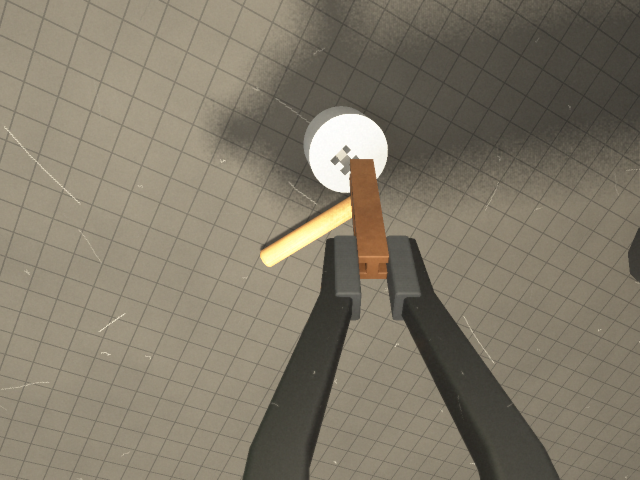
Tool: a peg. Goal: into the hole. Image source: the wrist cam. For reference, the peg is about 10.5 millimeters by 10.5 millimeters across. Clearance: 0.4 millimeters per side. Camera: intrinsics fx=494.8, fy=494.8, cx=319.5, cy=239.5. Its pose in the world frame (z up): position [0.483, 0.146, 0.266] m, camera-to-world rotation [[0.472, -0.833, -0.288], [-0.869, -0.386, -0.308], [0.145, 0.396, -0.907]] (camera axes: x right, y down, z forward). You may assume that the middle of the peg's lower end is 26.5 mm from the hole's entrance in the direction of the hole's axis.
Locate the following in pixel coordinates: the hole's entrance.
(345, 160)
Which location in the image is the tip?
(361, 169)
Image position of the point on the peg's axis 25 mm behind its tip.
(364, 199)
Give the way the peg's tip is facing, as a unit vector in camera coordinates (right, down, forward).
[0.01, -0.62, 0.79]
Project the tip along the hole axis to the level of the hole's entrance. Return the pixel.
(349, 155)
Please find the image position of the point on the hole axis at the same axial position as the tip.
(356, 174)
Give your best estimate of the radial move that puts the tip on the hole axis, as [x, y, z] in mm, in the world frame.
[-3.3, 0.5, 0.0]
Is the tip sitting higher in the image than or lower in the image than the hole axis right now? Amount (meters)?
0.0027 m higher
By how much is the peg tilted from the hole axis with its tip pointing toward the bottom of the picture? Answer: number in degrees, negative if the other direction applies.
-14.4
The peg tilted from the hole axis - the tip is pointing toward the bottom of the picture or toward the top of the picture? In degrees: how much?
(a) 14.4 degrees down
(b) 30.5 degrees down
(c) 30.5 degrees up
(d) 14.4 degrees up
d
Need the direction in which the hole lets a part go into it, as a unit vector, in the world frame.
[0.00, 0.00, -1.00]
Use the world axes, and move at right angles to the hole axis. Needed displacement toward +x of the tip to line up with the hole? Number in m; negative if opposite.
-0.0033
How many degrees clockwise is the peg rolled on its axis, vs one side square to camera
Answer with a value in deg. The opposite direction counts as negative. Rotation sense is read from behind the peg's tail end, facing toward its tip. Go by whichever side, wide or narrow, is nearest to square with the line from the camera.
8.6
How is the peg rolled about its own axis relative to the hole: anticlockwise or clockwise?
clockwise
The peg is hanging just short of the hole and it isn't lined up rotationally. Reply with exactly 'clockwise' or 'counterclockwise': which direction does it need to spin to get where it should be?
counterclockwise
